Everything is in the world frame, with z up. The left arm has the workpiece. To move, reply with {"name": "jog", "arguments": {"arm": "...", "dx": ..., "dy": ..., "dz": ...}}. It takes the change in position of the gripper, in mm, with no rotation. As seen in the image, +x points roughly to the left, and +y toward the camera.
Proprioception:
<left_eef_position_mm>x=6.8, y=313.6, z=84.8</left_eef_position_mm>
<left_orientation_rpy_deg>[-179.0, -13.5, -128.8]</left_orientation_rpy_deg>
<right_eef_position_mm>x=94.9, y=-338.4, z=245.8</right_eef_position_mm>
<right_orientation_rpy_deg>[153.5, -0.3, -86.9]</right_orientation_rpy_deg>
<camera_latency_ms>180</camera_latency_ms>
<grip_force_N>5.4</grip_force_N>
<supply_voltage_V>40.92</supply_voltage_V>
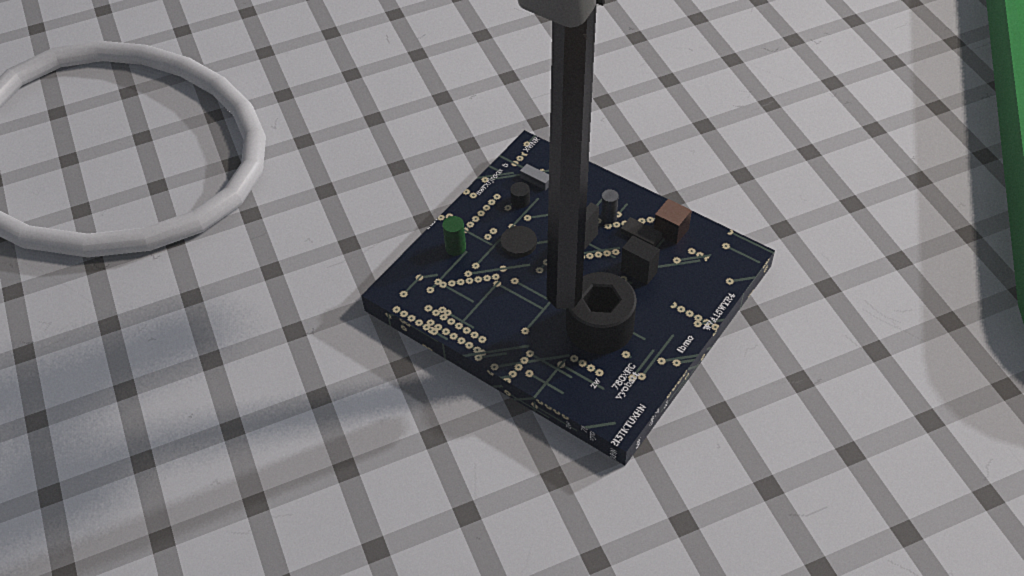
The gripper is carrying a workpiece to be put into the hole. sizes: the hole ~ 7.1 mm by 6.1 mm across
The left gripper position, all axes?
x=6.8, y=313.6, z=84.8

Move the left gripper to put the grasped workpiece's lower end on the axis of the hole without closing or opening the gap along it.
{"name": "jog", "arguments": {"arm": "left", "dx": -7.4, "dy": -1.4, "dz": 0.0}}

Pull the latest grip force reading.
5.4 N
